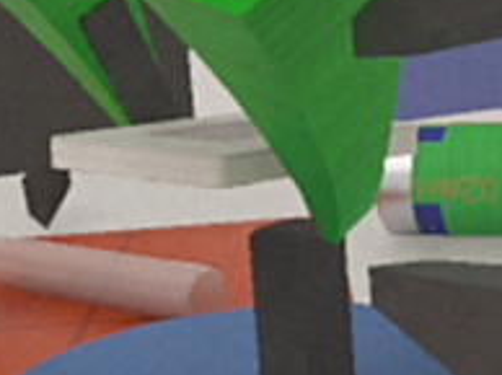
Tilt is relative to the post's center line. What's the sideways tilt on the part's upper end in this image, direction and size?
Right, 2°

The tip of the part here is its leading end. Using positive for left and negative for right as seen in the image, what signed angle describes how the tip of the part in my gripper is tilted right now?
2°

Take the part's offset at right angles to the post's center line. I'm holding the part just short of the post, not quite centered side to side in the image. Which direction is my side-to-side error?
Leftward.

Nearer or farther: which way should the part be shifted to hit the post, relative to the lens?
Farther

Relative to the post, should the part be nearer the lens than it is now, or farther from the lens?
Farther

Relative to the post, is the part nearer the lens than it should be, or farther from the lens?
Nearer
